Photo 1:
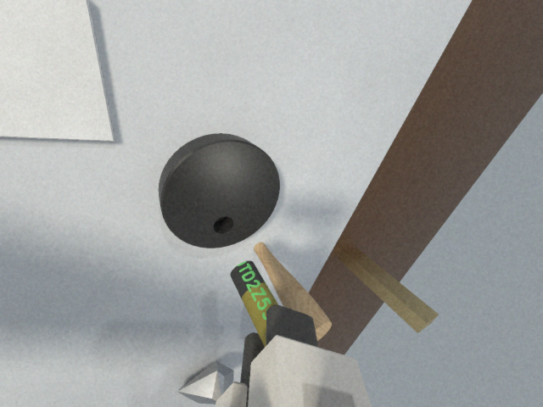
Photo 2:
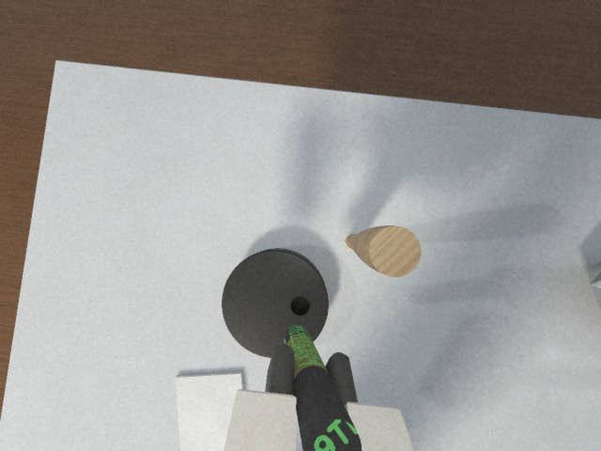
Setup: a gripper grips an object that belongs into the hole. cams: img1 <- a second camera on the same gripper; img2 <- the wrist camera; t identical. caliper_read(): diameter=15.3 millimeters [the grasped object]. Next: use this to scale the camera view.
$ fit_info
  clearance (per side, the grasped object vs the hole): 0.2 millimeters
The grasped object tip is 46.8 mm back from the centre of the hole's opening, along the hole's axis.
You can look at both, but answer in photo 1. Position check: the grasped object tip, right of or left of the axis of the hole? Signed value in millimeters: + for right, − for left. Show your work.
Tip at (242, 269), hole at (223, 225)
Gap along the axis ≈ 46.8 mm
Pushed straight in, it lands at (218, 225)
Its miss has a component of 4.2 px left
Scale that way ≈ 1.35 px/mm
Offset = 4.2 / 1.35 = 3.1 mm
Final answer: -3.1
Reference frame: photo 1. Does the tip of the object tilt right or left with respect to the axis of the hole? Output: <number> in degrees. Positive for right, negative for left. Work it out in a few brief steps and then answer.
Tip at (242, 269)
20 mm back along its center line: (258, 299)
If it were straight, that would be at (256, 297)
The difference has a component of 0.1 px right
At about 1.98 px/mm, that's 0.1 / 1.98 = 0.1 mm
Its rear end leans asin(0.1 / 20) = 0° that way
Final answer: 0
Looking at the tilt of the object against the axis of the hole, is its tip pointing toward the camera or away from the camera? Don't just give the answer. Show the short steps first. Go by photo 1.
Tip at (242, 269)
20 mm back along its center line: (258, 299)
If it were straight, that would be at (256, 297)
The difference has a component of 3.8 px away from the camera
At about 0.99 px/mm, that's 3.8 / 0.99 = 3.8 mm
Its rear end leans asin(3.8 / 20) = 11° that way, so its tip points toward the camera
Final answer: toward
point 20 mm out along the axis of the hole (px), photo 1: (232, 241)
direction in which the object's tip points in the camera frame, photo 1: [-0.52, -0.61, 0.59]
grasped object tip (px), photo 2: (296, 338)
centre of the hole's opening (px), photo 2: (300, 306)
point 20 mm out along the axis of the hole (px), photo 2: (299, 315)
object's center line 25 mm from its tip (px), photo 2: (302, 357)
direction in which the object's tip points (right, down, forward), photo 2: [-0.14, 0.12, 0.98]
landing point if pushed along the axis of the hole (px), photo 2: (299, 310)
